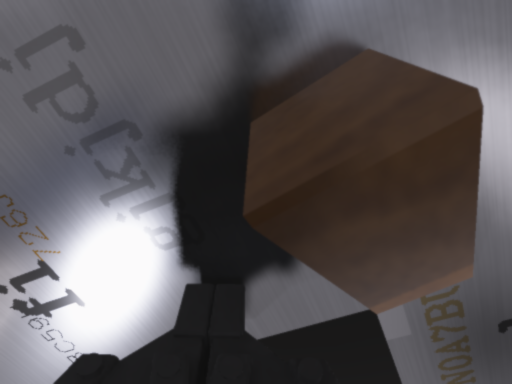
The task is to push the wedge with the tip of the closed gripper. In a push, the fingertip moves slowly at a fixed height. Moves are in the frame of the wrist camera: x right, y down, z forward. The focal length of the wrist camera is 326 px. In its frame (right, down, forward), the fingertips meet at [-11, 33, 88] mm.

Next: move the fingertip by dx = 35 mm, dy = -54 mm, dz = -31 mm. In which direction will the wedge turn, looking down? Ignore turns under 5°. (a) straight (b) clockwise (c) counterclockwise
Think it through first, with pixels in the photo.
The push goes from [217, 313] to [395, 69].
In the photo, it goes mostly up.
The center of mass is at [371, 203]. Projected to the push's height, it's at [360, 184].
The push's line passes left of the center of mass.
Pushing up, left of the center of mass, turns it clockwise.
Answer: b
